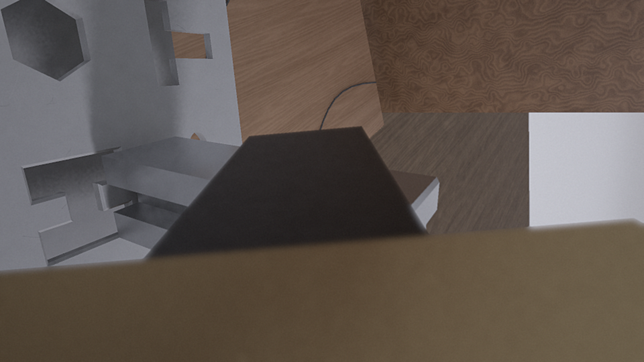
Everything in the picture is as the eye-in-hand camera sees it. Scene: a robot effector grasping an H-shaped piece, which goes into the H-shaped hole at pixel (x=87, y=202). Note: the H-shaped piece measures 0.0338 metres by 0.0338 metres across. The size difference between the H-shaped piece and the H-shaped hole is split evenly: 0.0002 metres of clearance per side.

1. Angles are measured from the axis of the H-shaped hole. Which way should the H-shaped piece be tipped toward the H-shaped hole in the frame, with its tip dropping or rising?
dropping

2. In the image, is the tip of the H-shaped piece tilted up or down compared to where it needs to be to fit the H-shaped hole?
up
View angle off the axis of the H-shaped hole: 31°
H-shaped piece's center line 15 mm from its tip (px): (170, 190)
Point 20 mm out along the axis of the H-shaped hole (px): (121, 207)
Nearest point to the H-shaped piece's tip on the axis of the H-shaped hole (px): (93, 203)
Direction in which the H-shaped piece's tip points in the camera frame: [-0.86, -0.16, 0.48]
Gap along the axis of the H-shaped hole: 4.1 mm
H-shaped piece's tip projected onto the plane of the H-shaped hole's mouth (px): (140, 183)

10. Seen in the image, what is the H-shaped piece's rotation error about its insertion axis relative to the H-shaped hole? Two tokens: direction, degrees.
anticlockwise 4

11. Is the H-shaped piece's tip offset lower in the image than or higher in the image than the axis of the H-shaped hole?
Higher

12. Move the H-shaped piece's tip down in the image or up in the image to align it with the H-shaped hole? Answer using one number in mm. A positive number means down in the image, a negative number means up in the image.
10.1

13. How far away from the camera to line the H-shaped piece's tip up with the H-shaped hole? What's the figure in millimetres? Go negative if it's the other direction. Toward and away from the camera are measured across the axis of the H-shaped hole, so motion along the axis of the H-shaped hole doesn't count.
-21.0

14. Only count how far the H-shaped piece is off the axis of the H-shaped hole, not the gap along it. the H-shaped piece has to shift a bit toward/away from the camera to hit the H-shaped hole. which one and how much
toward, 21.0 mm
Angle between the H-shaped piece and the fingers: 59°

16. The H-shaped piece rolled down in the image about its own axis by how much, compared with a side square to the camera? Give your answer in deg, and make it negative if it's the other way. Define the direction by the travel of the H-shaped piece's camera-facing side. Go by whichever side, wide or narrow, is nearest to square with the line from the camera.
31
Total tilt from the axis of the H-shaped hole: 6°
